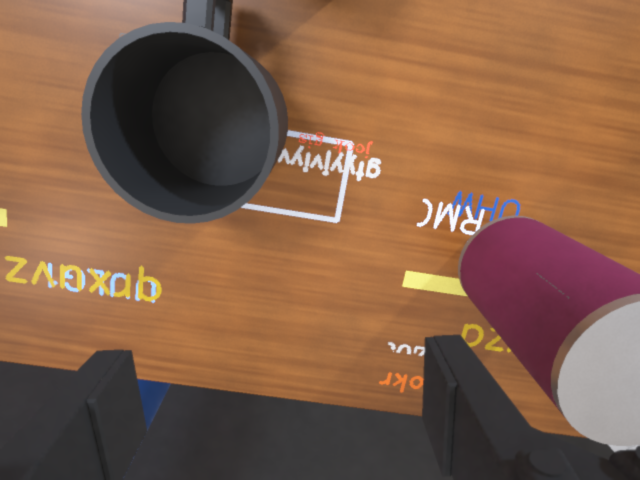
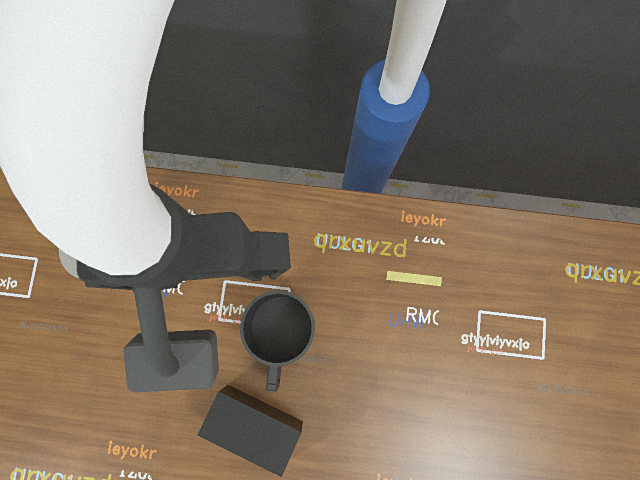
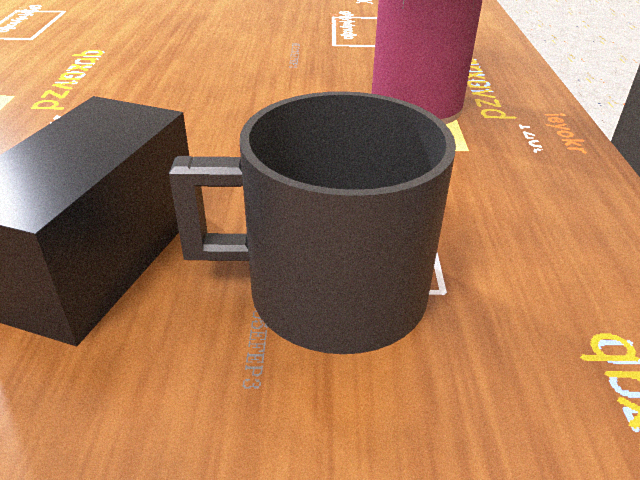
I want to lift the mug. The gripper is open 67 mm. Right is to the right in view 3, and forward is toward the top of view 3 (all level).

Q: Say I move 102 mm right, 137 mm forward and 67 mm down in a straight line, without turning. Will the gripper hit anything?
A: No
